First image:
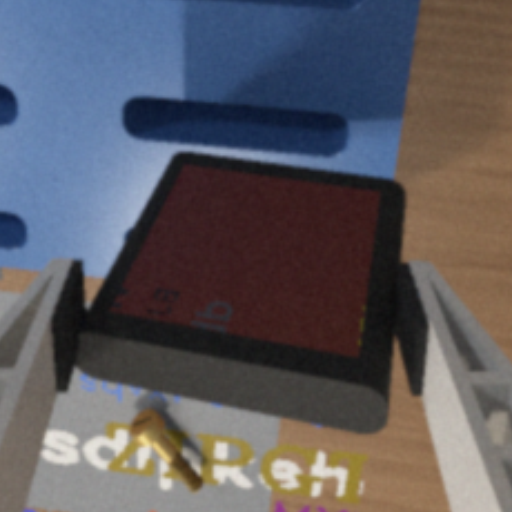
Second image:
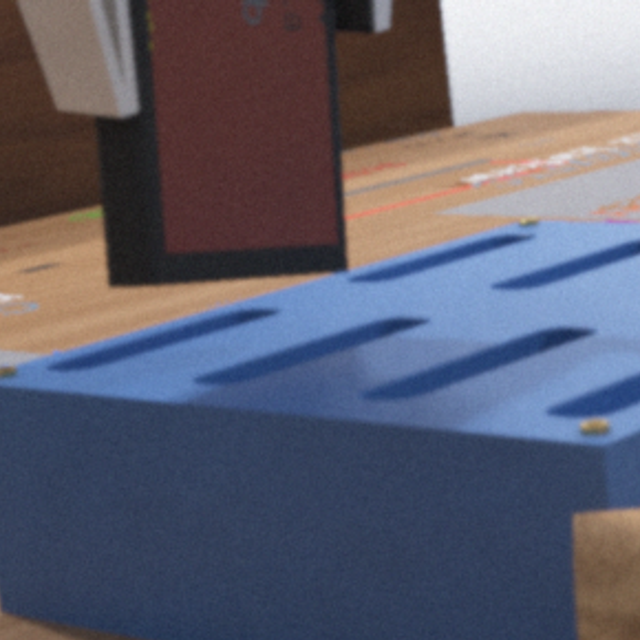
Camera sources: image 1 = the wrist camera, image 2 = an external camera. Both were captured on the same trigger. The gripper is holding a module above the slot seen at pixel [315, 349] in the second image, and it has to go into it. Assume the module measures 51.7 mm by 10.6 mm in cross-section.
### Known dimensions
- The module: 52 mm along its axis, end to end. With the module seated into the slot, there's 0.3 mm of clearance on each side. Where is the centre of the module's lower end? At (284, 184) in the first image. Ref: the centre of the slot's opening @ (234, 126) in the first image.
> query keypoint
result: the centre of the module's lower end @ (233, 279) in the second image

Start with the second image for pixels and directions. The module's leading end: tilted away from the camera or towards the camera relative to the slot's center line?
towards
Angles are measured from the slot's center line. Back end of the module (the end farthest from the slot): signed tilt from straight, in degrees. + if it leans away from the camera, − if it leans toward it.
8°
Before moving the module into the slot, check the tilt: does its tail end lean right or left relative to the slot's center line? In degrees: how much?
right, 4°
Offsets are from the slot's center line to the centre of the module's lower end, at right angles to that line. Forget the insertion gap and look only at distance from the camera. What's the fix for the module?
Move it away from the camera.
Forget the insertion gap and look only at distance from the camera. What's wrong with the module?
Too close to the camera.
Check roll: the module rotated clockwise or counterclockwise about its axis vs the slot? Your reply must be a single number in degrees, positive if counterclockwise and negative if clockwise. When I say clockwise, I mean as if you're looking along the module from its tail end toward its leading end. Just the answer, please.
3
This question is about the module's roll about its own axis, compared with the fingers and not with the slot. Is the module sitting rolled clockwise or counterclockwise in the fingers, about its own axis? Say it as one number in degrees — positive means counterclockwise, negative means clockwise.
1
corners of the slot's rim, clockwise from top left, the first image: (122, 95), (351, 115), (346, 158), (123, 137)
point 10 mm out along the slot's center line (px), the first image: (230, 150)
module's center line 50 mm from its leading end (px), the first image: (224, 374)
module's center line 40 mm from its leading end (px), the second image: (216, 29)
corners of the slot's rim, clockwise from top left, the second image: (181, 381), (391, 315), (439, 318), (230, 386)
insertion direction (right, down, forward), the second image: [0.09, 0.94, 0.33]
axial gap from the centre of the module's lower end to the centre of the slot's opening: 14.1 mm
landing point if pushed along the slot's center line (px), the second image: (245, 363)
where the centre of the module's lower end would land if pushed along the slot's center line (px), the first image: (286, 149)
